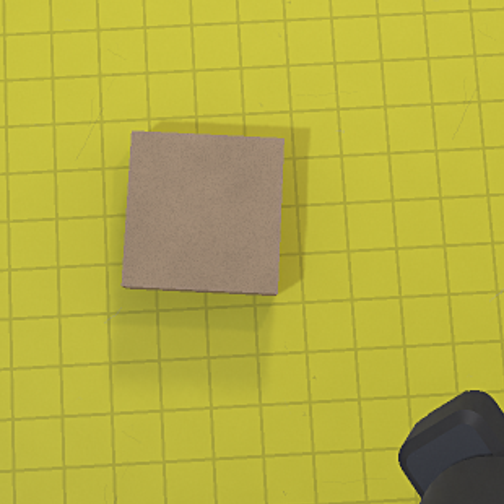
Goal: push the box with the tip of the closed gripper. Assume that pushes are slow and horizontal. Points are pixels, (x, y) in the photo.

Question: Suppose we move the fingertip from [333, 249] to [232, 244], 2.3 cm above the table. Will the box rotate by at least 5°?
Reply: Yes.
